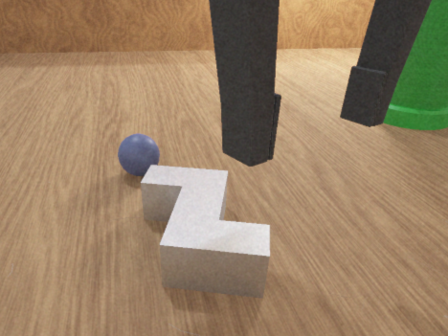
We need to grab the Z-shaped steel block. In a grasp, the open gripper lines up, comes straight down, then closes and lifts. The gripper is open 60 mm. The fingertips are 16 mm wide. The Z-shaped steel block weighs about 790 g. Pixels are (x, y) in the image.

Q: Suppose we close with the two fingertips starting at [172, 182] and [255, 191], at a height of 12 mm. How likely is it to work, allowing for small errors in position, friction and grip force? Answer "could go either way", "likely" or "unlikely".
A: unlikely
